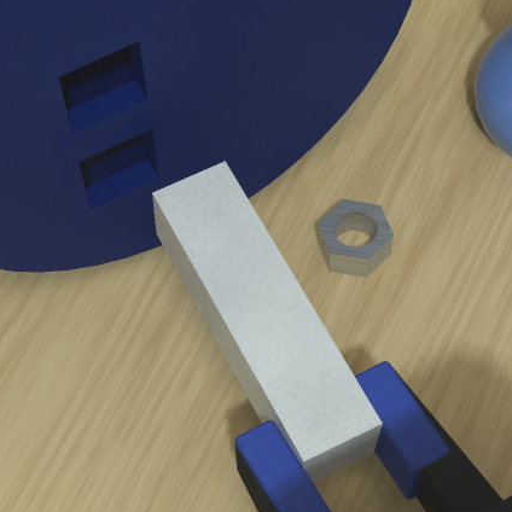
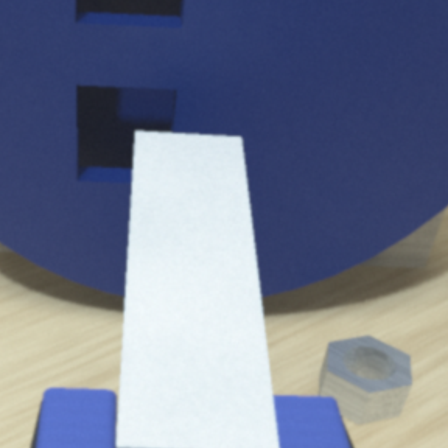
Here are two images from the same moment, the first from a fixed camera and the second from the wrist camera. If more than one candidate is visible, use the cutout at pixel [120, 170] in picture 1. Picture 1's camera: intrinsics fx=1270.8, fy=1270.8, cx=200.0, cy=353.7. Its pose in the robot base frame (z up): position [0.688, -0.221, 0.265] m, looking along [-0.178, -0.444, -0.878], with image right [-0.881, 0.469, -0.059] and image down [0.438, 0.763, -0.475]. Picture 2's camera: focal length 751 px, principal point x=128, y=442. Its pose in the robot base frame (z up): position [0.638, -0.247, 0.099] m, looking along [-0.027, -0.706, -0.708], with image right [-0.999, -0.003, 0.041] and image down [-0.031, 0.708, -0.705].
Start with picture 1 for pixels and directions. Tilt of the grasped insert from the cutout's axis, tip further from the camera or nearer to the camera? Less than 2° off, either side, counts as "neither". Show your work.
If it were straight, the grasped insert would be seen about 57° from end-on
It's seen about 62° from end-on
Its rear end leans 62 - 57 = 5° further from the camera, so its tip points nearer to the camera
So: nearer
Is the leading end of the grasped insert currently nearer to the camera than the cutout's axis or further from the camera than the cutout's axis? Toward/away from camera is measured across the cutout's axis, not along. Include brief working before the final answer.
Picture 1: tip at x=190, y=198, cutout at x=120, y=170
Picture 2: tip at x=183, y=182, cutout at x=124, y=137
Let g be the gap along the axis, d the offset away from picture 1's camera, and s the offset to the right in picture 1
s ≈ 9.4 mm
In picture 1 it looks 13.0 mm out along the axis: 0.82 g + 0.58 d - 0.01 s = 13.0
In picture 2 it looks 6.9 mm out along the axis: 0.39 g + 0.9 d - 0.2 s = 6.9
Solving: g = 13.1 mm, d = 4.1 mm
So: further
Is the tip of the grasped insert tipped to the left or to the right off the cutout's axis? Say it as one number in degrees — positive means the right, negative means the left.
3
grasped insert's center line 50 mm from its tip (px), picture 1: x=300, y=389
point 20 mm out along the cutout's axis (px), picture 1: x=162, y=236
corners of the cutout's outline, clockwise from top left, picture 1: x=78, y=162, x=152, y=128, x=159, y=177, x=90, y=209
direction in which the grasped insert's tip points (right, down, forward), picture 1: [-0.45, -0.81, 0.37]
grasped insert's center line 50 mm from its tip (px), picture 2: x=187, y=394
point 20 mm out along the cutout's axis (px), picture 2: x=124, y=189
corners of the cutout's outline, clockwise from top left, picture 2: x=76, y=85, x=176, y=89, x=168, y=184, x=77, y=181
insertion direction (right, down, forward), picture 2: [0.00, -0.71, 0.71]
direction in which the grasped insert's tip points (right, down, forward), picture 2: [0.04, -0.76, 0.64]
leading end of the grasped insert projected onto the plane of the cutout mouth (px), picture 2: x=179, y=149
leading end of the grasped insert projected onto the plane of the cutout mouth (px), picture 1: x=162, y=156
